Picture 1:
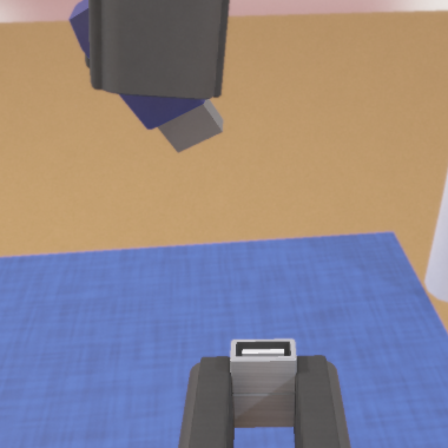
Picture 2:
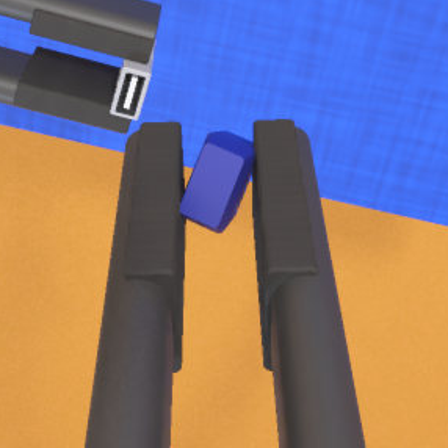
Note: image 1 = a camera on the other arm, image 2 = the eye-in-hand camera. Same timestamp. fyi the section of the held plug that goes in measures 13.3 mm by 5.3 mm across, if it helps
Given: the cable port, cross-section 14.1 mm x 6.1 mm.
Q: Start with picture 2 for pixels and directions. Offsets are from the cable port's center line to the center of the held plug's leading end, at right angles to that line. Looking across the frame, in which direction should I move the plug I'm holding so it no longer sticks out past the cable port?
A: To the left.
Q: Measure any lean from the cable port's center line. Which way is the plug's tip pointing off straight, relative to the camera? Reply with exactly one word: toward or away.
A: away
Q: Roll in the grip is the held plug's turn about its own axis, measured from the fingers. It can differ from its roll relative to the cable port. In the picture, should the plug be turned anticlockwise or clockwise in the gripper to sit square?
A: anticlockwise
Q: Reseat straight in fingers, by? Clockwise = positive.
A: -24°
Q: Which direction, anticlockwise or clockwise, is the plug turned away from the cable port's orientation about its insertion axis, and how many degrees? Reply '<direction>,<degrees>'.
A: clockwise,4
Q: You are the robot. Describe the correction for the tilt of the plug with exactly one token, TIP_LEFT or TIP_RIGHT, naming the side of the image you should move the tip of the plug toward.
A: TIP_LEFT
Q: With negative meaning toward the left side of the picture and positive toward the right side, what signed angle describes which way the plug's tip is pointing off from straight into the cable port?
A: +10°
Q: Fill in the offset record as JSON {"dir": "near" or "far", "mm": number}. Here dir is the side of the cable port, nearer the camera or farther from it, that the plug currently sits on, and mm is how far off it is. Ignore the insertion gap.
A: {"dir": "near", "mm": 9.6}
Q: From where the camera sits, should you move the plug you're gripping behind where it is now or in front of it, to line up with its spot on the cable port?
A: Behind
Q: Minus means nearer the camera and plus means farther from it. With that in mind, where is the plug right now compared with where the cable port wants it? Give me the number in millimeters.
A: -9.6 mm
